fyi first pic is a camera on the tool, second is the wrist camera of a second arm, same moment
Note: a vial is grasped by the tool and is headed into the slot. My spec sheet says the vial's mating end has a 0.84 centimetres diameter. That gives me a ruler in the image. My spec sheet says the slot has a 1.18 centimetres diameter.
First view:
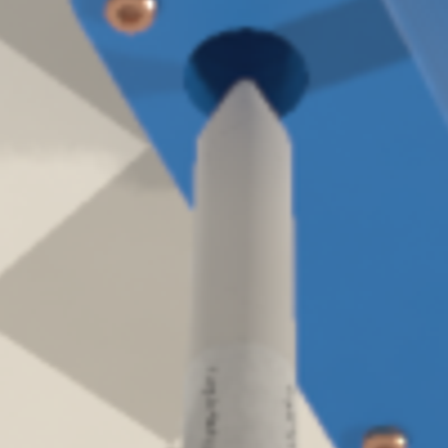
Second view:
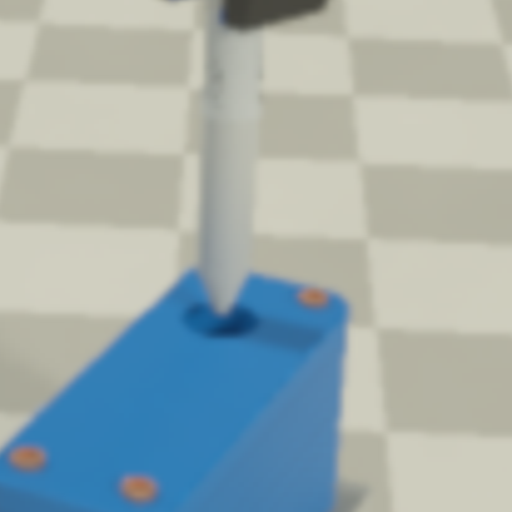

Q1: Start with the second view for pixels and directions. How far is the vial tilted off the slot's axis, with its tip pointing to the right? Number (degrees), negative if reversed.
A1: 0
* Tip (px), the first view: [244, 90]
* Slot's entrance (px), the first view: [245, 78]
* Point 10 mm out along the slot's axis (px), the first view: [244, 155]
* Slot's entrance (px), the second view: [220, 319]
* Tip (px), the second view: [221, 309]
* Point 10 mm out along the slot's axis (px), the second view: [223, 259]
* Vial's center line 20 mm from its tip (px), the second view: [227, 187]
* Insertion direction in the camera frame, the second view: [-0.04, 0.90, 0.44]
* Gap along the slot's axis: 0.0017 m
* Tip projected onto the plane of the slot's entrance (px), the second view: [220, 319]
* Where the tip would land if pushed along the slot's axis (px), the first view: [244, 77]
